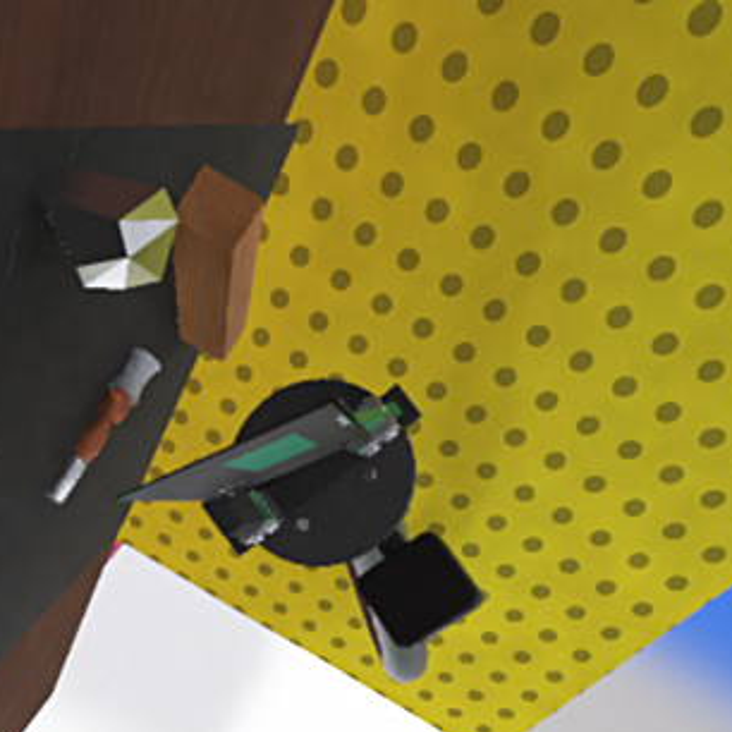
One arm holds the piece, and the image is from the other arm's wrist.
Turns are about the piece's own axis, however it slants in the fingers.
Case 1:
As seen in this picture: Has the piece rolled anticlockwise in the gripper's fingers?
no

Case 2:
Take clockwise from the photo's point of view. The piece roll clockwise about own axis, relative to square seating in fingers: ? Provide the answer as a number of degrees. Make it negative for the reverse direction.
+16

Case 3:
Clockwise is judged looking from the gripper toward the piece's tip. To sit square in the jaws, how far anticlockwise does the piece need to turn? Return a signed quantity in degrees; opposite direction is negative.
-16

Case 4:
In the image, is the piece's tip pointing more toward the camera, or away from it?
toward

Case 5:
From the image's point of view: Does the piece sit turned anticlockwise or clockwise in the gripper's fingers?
clockwise
